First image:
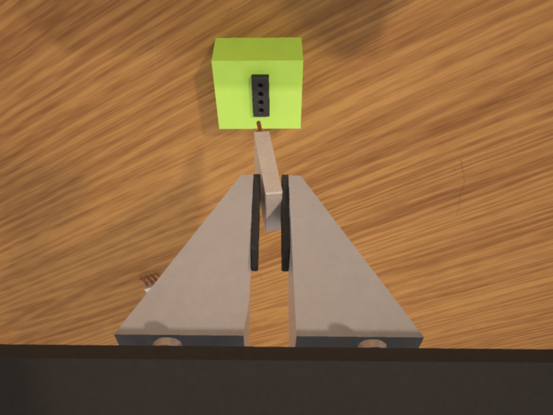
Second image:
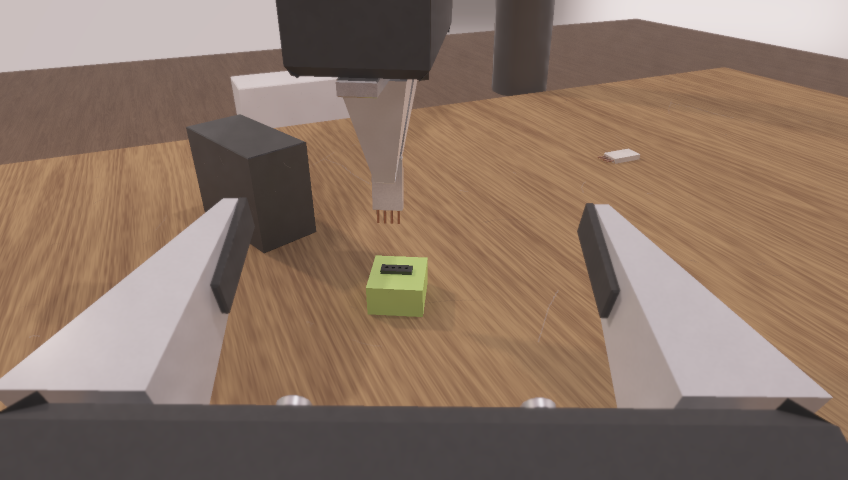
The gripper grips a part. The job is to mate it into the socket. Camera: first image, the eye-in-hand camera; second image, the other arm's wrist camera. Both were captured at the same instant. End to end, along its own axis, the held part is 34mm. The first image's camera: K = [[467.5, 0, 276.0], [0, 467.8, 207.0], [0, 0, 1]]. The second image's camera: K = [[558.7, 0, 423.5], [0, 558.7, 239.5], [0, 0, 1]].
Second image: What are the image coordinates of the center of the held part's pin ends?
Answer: (388, 223)

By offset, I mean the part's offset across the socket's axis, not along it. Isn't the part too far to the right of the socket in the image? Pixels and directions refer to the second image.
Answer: No

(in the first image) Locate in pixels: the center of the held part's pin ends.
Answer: (258, 136)

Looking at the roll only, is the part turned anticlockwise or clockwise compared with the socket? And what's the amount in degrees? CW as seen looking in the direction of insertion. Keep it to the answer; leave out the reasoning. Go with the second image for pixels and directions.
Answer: Clockwise, 2°

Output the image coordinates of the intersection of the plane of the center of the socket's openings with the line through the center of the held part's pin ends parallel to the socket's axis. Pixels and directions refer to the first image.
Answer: (260, 90)

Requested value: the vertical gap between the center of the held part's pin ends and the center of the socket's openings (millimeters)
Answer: 26.4 mm

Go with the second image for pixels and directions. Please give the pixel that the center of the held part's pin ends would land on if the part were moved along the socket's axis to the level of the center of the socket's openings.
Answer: (390, 267)

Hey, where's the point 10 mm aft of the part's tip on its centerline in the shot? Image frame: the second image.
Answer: (388, 204)

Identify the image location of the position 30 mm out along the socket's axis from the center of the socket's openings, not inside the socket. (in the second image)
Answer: (395, 217)

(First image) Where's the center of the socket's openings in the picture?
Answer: (260, 98)

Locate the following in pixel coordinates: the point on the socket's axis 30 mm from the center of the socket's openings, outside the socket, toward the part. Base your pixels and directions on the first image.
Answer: (258, 151)

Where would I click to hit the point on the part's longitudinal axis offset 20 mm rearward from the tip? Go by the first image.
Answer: (266, 178)

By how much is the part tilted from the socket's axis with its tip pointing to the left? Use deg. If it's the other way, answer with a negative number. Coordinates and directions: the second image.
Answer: 1

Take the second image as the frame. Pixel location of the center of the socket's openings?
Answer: (396, 267)

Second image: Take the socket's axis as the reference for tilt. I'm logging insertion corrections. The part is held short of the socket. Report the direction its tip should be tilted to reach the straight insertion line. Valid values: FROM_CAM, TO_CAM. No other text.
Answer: FROM_CAM

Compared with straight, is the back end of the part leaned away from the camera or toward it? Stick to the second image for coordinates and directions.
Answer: Away from the camera

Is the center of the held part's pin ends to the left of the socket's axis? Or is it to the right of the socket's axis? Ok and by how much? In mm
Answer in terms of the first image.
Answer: Left, 0.2 mm
